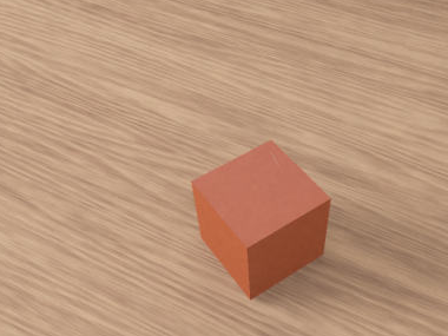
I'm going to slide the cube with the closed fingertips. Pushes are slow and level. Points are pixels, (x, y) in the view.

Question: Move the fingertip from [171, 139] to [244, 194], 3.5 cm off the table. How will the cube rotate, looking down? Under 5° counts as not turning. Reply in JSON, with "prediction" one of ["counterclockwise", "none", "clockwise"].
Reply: {"prediction": "none"}
